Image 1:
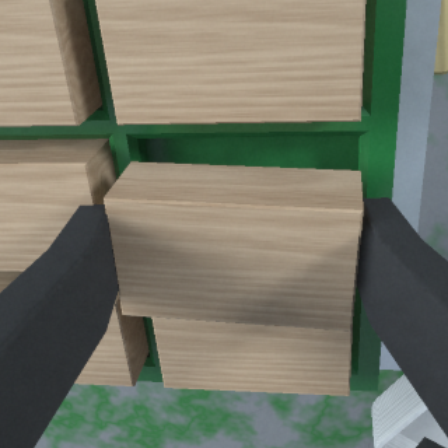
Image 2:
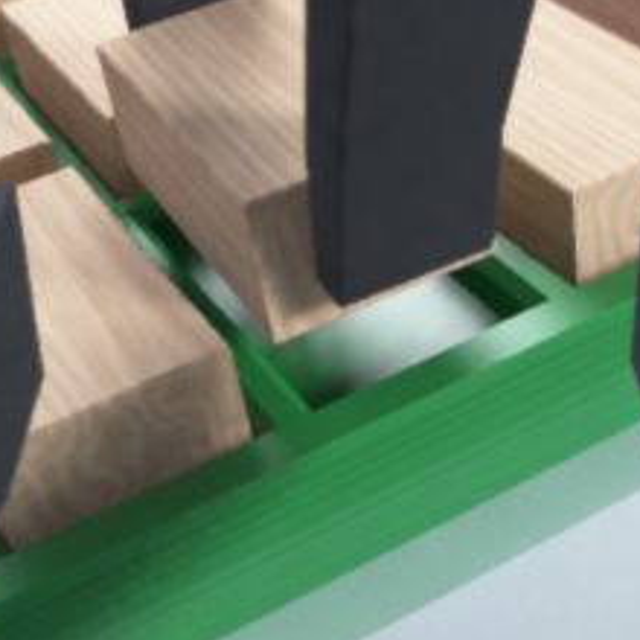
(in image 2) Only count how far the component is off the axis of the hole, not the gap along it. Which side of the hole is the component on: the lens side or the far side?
the lens side

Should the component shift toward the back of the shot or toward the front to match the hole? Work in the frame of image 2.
Toward the back

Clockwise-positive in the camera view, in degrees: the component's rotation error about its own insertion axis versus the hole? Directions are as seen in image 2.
3°

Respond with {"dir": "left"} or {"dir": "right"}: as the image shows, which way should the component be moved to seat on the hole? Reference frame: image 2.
{"dir": "right"}
